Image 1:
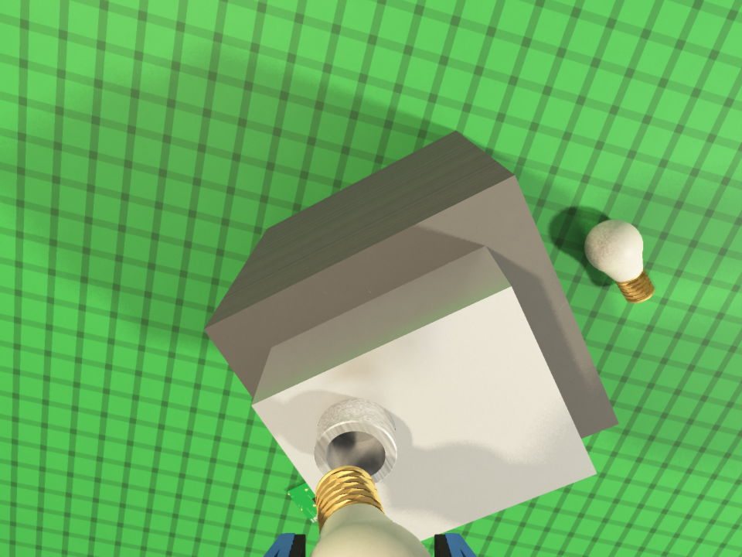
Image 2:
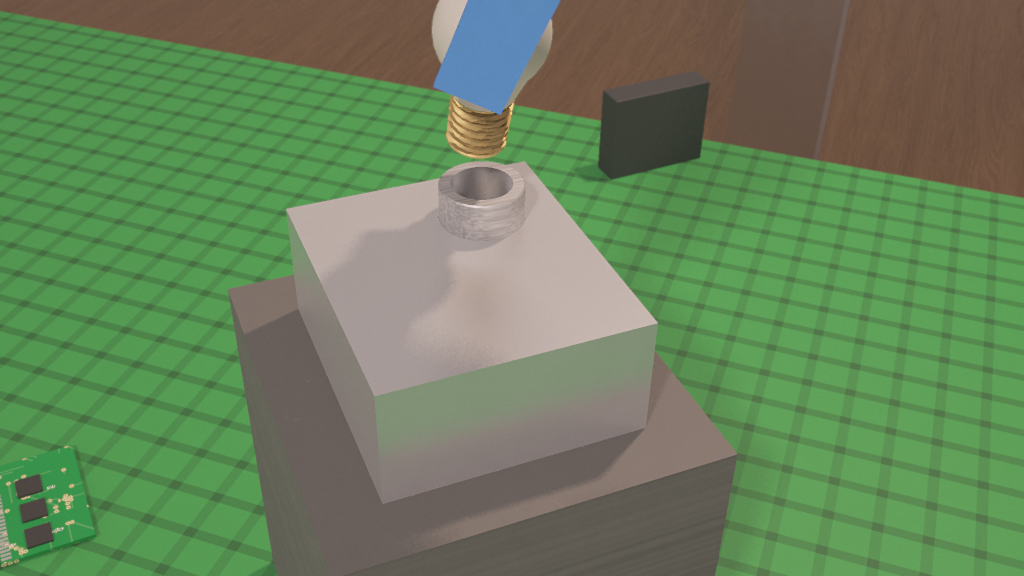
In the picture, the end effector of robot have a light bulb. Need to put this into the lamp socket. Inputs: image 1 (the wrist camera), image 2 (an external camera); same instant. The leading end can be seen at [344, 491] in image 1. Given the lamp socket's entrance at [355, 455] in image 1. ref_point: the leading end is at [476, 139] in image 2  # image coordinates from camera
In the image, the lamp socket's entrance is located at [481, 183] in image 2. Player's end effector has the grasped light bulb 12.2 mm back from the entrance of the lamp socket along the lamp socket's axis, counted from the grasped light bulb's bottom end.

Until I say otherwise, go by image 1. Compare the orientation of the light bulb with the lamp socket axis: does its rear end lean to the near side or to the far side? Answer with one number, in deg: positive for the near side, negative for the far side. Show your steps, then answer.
Leading end at [344, 491]
20 mm back along its center line: [357, 543]
If it were straight, that would be at [341, 553]
The difference has a component of 9.3 px to the near side
At about 3.13 px/mm, that's 9.3 / 3.13 = 3.0 mm
Its rear end leans asin(3.0 / 20) = 9° that way, so its leading end points to the far side
Answer: 9
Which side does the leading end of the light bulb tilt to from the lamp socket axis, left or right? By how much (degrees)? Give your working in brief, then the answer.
Leading end at [344, 491]
20 mm back along its center line: [357, 543]
If it were straight, that would be at [341, 553]
The difference has a component of 15.6 px right
At about 4.22 px/mm, that's 15.6 / 4.22 = 3.7 mm
Its rear end leans asin(3.7 / 20) = 11° that way, so its leading end points left
Answer: 11 deg left
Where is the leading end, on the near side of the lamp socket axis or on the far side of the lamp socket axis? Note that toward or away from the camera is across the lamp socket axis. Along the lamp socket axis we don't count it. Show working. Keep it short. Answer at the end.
Image 1: leading end at [344, 491], lamp socket at [355, 455]
Image 2: leading end at [476, 139], lamp socket at [481, 183]
Let g be the gap along the axis, d the offset away from image 1's camera, and s the offset to the right in image 1
s ≈ -2.5 mm
In image 1 it looks 9.3 mm out along the axis: 0.64 g + 0.77 d + 0.01 s = 9.3
In image 2 it looks -1.6 mm across the axis (right is positive): -0.99 d - 0.16 s = -1.6
Solving: g = 12.1 mm, d = 2.0 mm
Answer: Far side
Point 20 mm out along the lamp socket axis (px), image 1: [353, 508]
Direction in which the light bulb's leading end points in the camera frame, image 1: [-0.19, -0.23, 0.95]
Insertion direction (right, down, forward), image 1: [0.00, -0.37, 0.93]
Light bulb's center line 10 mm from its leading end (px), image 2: [480, 111]
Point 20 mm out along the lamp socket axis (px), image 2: [481, 118]
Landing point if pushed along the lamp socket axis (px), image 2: [476, 177]
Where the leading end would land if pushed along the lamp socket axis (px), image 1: [346, 460]
